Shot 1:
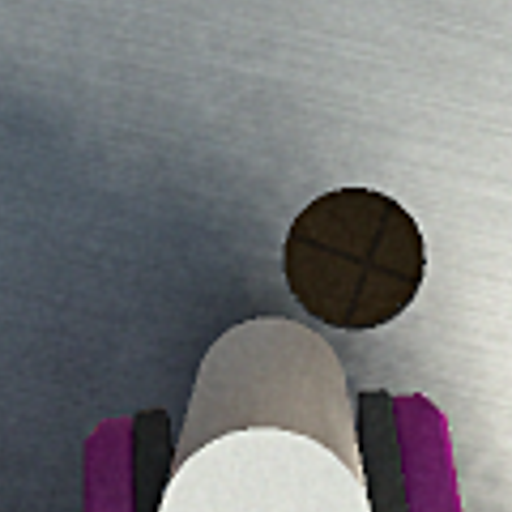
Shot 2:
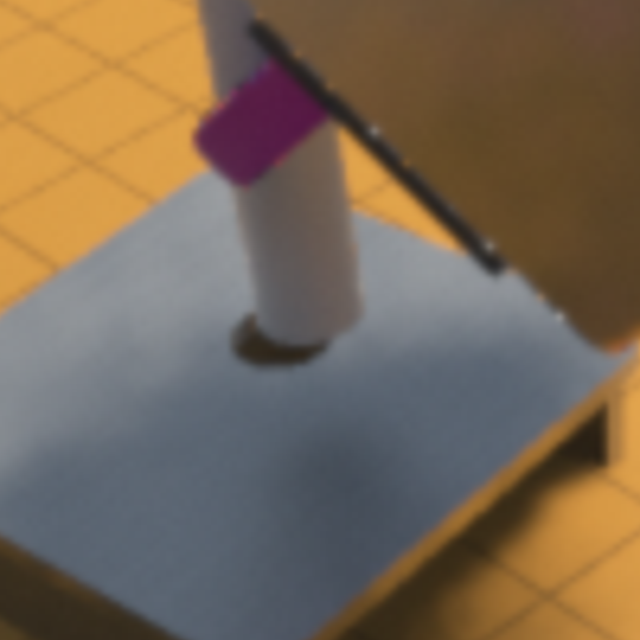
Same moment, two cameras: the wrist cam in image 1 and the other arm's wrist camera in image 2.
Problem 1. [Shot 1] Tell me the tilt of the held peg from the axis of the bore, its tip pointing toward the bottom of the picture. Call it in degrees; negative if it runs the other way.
+1

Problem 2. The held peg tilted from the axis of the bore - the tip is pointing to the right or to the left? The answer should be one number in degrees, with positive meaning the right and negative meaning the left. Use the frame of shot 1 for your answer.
+2

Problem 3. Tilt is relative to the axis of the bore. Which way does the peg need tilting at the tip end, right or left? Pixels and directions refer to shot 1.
Left

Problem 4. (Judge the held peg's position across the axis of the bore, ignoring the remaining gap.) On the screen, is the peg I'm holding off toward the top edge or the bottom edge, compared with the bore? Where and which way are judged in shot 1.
bottom

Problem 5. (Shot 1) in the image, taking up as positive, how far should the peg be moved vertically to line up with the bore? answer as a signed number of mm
+9.0 mm
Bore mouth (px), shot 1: (354, 258)
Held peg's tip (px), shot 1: (271, 393)
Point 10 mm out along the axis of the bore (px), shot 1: (362, 274)
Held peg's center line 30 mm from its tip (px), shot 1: (267, 481)
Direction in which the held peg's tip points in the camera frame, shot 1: [0.04, 0.05, 1.00]
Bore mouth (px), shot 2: (281, 335)
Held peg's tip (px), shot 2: (310, 310)
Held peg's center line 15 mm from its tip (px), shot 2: (290, 193)
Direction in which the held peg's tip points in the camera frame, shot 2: [0.16, 0.75, 0.64]
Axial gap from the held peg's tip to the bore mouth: 11.1 mm
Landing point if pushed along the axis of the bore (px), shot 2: (321, 392)
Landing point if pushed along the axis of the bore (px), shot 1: (268, 367)

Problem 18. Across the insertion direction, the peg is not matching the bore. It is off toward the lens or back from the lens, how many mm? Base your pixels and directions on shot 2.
Toward the lens, 11.0 mm.

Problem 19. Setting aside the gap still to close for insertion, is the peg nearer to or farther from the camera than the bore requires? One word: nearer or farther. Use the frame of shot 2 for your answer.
nearer
